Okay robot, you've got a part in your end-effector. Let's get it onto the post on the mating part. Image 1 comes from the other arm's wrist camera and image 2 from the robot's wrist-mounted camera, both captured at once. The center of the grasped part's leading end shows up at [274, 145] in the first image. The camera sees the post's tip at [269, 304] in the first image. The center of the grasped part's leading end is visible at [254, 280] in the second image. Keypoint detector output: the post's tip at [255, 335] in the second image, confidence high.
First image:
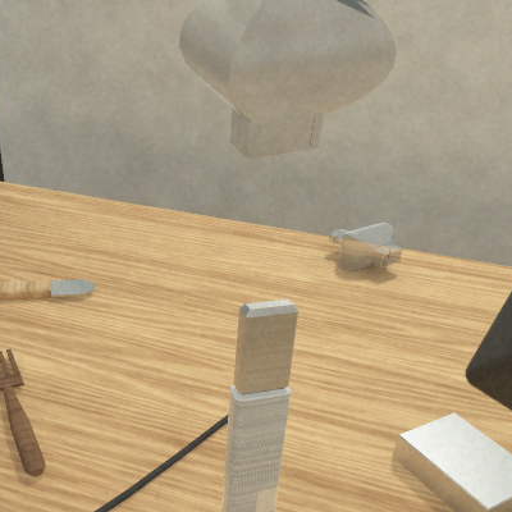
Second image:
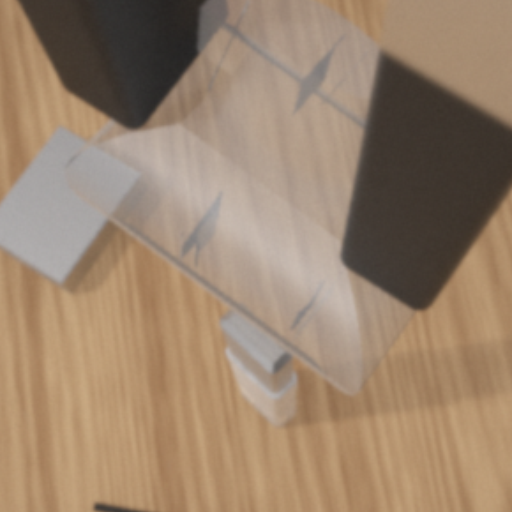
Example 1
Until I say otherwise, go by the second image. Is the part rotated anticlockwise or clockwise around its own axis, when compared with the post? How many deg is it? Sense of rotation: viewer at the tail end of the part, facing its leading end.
Anticlockwise, 8.0°

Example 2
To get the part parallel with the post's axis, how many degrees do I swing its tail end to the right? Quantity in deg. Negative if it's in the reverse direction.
-9.2

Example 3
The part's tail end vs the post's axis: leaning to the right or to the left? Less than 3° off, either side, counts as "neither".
Right

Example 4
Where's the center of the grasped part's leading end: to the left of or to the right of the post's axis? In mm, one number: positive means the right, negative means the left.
2.2

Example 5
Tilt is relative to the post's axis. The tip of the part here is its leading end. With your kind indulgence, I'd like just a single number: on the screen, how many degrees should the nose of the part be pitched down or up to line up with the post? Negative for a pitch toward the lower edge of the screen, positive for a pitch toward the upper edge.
+5.6°

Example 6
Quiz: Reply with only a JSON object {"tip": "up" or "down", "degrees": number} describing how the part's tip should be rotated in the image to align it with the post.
{"tip": "up", "degrees": 5.6}

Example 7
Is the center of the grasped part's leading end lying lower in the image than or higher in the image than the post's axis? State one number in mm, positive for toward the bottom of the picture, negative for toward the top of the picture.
2.9

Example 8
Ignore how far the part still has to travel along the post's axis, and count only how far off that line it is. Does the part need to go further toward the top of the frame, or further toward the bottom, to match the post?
Further toward the top
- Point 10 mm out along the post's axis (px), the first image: [272, 277]
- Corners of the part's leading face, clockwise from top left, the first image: [228, 142], [298, 131], [319, 148], [247, 160]
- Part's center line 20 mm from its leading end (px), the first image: [282, 77]
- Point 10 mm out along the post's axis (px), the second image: [254, 326]
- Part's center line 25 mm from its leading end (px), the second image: [274, 211]
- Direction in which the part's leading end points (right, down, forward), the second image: [-0.16, 0.30, 0.94]
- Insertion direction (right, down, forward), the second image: [0.00, 0.21, 0.98]
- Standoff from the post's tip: 54.1 mm
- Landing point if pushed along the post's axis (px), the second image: [264, 347]
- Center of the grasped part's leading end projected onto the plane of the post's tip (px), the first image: [259, 304]

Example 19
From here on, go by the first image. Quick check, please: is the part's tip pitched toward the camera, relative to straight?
No

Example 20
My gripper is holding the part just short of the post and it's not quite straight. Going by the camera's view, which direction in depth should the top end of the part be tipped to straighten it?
Away from the camera
